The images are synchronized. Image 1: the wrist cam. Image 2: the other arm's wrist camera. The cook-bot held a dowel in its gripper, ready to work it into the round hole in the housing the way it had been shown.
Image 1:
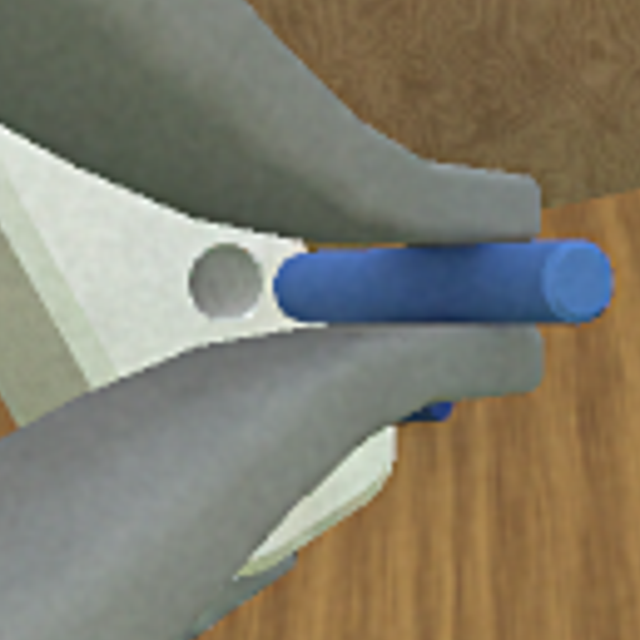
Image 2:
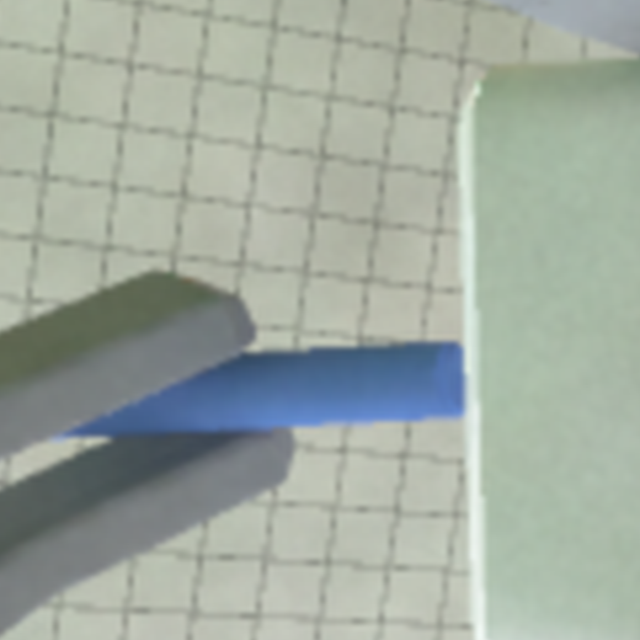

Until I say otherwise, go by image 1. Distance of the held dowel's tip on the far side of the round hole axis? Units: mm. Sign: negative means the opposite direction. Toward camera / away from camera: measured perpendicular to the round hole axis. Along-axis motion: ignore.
3
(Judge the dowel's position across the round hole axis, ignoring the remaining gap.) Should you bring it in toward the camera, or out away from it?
In toward the camera
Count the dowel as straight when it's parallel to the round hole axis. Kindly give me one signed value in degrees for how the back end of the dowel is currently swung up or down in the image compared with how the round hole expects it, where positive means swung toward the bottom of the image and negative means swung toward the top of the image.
-2°
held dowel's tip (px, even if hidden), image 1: (303, 288)
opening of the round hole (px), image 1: (227, 283)
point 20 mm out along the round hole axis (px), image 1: (366, 287)
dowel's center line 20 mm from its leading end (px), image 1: (451, 284)
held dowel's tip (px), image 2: (462, 378)
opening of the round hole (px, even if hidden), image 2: (539, 399)
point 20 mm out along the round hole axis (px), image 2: (252, 407)
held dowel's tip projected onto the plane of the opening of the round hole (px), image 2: (552, 376)
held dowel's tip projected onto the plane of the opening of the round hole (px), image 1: (262, 286)
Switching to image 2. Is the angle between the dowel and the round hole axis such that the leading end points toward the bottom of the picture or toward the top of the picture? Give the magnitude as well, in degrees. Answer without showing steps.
up, 1°
